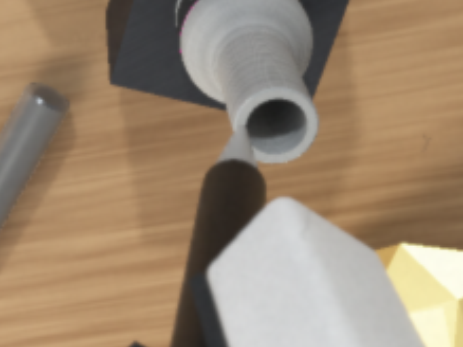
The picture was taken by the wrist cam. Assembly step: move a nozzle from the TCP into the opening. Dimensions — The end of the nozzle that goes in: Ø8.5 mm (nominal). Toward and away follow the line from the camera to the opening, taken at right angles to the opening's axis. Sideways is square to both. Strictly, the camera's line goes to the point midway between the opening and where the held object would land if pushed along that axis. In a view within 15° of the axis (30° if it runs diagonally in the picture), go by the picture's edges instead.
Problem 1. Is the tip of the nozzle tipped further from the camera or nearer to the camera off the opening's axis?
Further
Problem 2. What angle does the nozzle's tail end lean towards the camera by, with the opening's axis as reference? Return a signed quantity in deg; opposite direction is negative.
9.6
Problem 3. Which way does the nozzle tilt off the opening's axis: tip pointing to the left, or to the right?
Right
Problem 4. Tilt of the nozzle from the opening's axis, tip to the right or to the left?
Right
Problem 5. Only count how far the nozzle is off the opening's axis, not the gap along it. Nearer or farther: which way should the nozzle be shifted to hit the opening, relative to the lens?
Farther
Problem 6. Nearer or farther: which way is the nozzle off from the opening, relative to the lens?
Nearer
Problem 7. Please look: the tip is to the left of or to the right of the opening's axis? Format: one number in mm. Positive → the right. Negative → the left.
-6
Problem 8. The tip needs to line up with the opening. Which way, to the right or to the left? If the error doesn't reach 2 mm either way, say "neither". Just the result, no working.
Right
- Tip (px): (241, 128)
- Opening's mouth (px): (276, 126)
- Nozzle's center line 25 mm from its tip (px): (235, 177)
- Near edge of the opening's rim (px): (267, 100)
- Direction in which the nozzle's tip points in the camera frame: [0.25, -0.30, 0.92]
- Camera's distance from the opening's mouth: 23.2 cm
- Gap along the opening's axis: 15 mm
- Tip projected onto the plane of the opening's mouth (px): (231, 95)
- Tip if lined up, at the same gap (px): (289, 161)
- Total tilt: 11.6°
